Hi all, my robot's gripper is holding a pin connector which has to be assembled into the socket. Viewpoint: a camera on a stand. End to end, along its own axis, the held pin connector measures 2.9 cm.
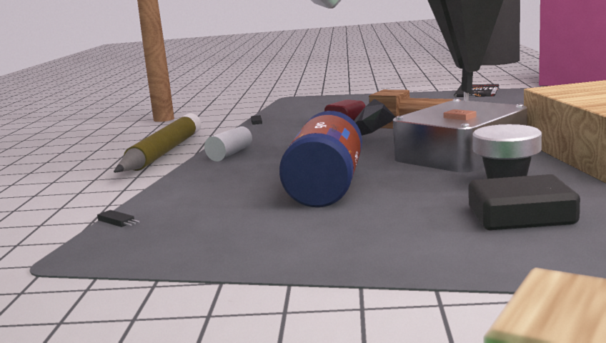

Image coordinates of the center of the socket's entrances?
[459, 111]
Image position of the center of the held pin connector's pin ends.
[465, 101]
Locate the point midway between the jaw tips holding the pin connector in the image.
[467, 69]
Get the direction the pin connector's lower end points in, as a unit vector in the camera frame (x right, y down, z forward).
[0.02, 0.94, 0.34]
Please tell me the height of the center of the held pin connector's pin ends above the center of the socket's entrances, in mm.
4.5 mm
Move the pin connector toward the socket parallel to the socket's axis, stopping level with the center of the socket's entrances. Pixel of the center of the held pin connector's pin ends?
[466, 108]
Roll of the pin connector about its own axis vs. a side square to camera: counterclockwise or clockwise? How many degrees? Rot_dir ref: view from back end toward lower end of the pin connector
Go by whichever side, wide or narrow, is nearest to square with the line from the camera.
Can't tell exactly from this view: somewhere between 13° counterclockwise and 62° counterclockwise. I'd look again from closer, or from another side.
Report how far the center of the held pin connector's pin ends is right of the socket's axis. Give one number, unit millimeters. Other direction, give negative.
3.9
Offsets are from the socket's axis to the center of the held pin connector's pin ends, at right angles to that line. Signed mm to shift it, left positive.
3.9 mm
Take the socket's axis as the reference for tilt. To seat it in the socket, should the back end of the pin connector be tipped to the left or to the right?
left
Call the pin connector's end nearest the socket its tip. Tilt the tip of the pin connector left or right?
Right
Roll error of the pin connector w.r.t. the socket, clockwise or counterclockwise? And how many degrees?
Hard to tell from this view: probably between 47° clockwise and 2° counterclockwise. I'd look again from closer, or from another side.
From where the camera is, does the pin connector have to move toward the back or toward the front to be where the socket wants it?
front
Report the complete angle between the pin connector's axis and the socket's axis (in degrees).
5°
